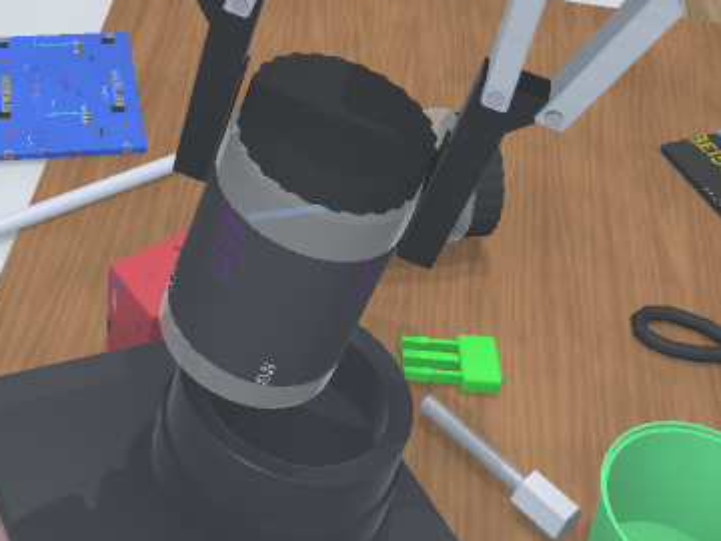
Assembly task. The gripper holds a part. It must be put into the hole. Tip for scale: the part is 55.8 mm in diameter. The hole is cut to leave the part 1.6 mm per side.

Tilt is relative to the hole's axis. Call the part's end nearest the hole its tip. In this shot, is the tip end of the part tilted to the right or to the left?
It's tilted to the left.
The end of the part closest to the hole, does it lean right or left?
It leans left.
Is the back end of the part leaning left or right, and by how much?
Right, 5°
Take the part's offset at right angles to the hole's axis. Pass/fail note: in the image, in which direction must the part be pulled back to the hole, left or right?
Right
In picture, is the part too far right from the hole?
No
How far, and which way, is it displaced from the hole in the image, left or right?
18.9 mm left
